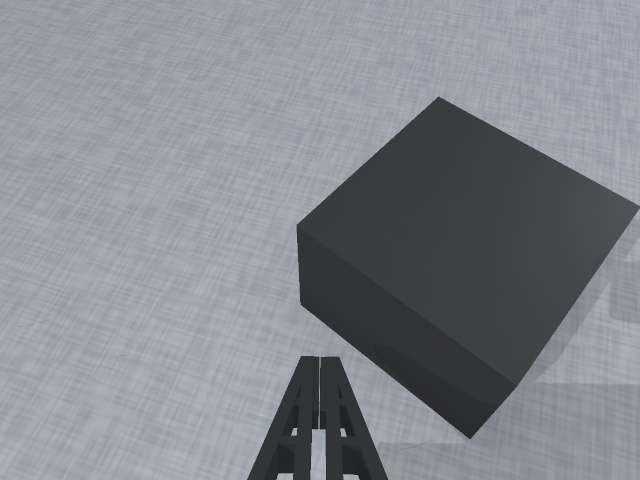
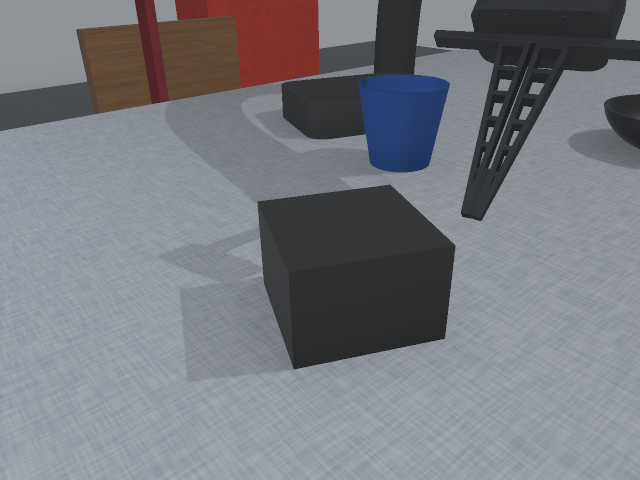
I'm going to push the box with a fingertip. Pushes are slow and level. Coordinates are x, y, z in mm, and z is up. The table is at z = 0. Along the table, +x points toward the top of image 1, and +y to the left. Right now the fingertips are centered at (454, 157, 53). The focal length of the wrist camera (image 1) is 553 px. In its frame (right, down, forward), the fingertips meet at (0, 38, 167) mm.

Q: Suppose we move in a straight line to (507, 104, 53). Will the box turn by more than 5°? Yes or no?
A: No
